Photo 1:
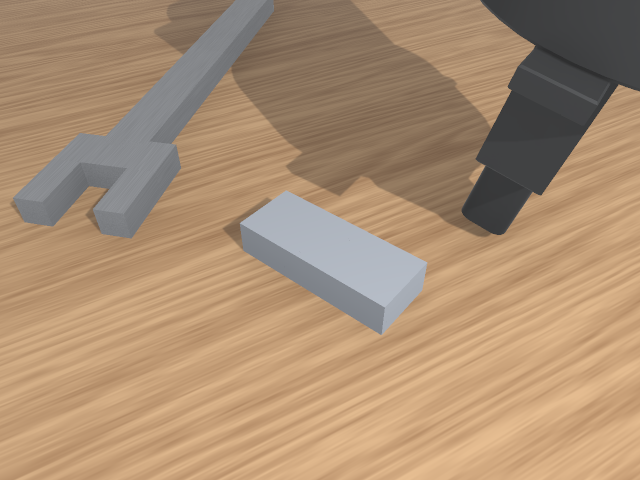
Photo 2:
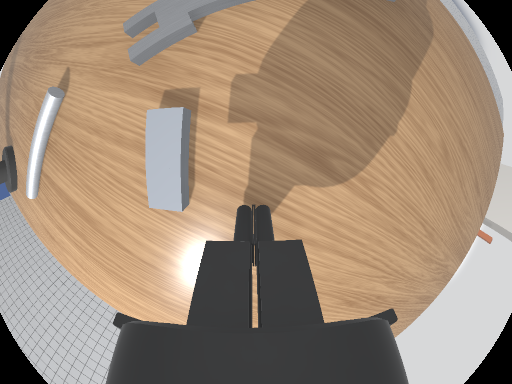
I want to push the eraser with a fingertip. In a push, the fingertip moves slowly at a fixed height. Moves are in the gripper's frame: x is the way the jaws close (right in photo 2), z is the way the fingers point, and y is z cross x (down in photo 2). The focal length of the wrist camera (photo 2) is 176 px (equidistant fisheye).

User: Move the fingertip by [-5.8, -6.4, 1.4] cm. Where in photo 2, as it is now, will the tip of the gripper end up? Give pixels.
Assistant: [156, 113]

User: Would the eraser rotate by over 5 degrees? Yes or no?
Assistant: Yes
